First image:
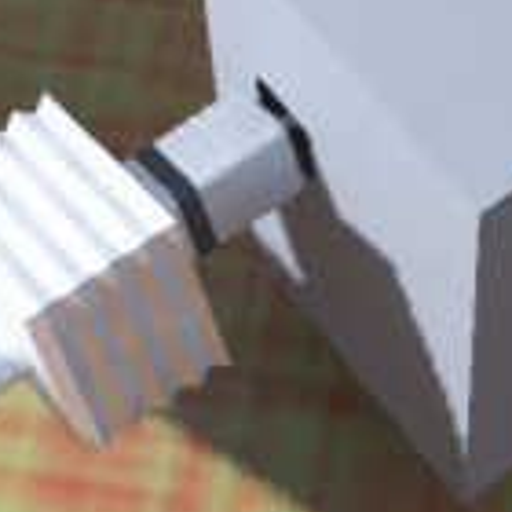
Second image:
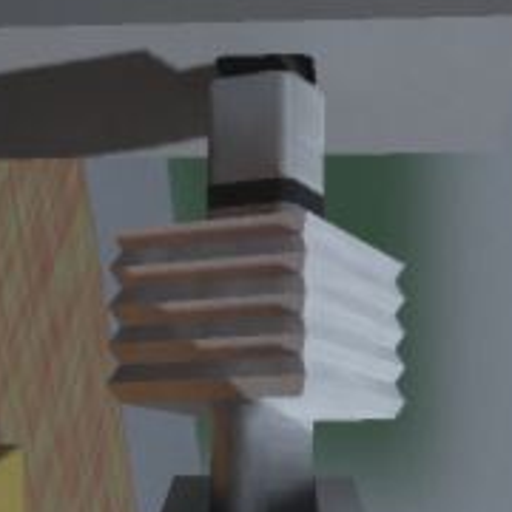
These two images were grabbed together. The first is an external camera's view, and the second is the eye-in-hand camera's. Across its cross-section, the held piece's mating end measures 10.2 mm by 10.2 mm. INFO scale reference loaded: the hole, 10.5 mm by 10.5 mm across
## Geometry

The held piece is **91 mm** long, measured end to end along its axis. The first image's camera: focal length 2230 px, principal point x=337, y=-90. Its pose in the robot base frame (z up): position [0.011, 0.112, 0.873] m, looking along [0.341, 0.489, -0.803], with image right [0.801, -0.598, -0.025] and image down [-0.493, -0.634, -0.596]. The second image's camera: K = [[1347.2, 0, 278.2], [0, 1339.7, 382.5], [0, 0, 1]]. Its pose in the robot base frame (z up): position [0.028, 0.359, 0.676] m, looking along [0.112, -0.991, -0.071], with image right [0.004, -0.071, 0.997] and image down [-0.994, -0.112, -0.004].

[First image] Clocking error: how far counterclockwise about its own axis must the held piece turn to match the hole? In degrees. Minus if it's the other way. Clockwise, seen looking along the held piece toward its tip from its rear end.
-20
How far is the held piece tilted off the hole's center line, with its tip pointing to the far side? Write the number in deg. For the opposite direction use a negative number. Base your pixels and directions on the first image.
0
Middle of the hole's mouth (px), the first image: x=285, y=128
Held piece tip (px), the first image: x=272, y=138
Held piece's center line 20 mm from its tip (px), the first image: x=118, y=238
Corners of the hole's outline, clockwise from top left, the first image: x=254, y=70, x=312, y=136, x=315, y=186, x=259, y=121
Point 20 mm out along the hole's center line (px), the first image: x=132, y=228
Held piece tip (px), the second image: x=266, y=88
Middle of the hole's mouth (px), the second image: x=266, y=71
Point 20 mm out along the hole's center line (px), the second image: x=265, y=252
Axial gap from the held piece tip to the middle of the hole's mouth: 2 mm
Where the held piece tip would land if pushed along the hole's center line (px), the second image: x=266, y=71
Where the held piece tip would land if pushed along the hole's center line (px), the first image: x=285, y=129
